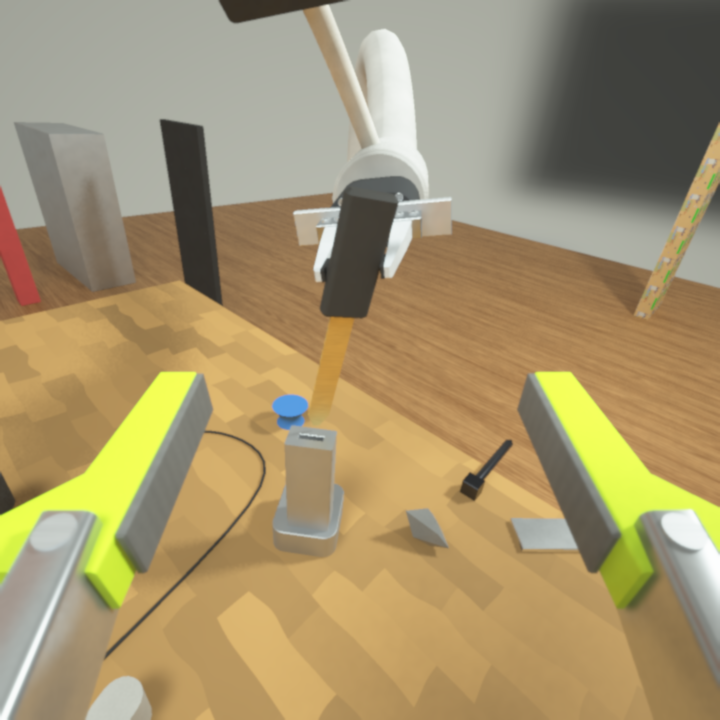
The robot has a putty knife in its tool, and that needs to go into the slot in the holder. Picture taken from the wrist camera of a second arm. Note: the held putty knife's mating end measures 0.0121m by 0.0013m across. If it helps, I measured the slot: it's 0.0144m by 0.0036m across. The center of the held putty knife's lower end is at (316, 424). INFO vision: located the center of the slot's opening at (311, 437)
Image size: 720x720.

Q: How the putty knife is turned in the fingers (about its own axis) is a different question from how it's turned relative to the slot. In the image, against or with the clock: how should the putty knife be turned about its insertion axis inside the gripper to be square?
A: with the clock
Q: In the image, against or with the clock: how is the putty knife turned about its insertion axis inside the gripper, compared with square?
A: against the clock
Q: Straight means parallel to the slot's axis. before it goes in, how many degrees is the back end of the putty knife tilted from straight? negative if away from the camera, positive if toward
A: +3°
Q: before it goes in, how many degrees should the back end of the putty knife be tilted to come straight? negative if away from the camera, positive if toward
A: -3°
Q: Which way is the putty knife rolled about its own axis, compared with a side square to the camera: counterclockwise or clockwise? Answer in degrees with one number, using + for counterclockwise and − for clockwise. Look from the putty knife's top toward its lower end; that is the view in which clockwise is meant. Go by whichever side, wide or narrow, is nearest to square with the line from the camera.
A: 22
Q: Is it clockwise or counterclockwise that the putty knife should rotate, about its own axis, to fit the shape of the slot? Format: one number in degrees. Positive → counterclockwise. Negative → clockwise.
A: -24
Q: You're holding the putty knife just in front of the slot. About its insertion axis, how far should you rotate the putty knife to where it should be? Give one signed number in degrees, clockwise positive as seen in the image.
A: +24°
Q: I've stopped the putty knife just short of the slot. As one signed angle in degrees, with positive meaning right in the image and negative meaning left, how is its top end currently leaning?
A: 9°
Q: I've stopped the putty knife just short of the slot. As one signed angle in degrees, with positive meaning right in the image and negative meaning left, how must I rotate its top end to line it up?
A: -9°
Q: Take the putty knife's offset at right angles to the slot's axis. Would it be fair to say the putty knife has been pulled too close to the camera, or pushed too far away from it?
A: pushed
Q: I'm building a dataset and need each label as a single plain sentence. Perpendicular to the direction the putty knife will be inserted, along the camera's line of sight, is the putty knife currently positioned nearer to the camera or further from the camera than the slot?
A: It is positioned further from the camera.
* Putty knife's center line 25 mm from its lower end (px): (324, 392)
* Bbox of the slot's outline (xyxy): [298, 433, 324, 441]
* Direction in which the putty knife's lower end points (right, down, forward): [-0.23, 0.81, 0.55]
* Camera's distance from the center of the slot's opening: 24.8 cm
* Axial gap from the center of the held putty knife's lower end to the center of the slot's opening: 4 mm
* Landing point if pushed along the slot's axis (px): (316, 430)
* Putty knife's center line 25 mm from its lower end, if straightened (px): (316, 389)
